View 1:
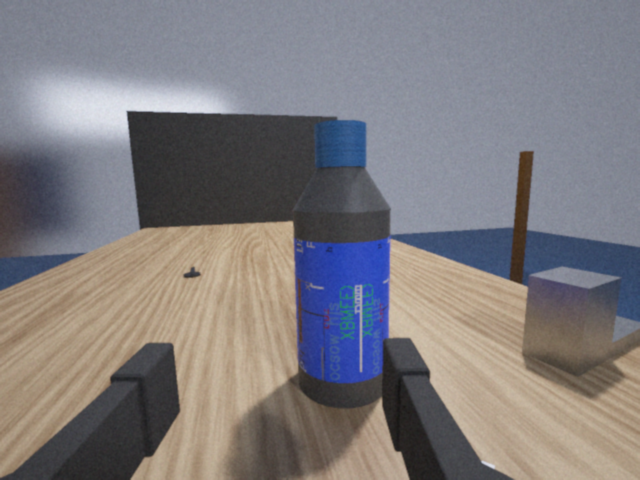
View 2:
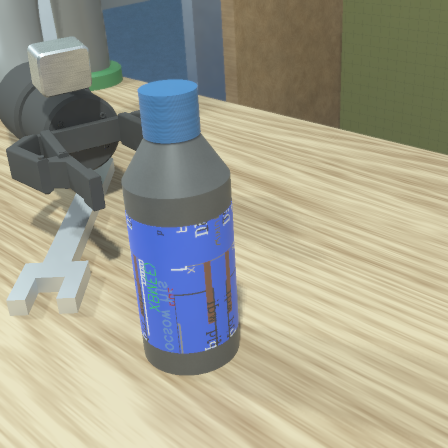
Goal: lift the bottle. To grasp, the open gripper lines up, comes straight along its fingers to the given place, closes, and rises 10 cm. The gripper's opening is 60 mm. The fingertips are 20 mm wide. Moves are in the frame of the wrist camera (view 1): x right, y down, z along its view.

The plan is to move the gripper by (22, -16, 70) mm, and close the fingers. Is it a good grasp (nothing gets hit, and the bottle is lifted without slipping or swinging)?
No.
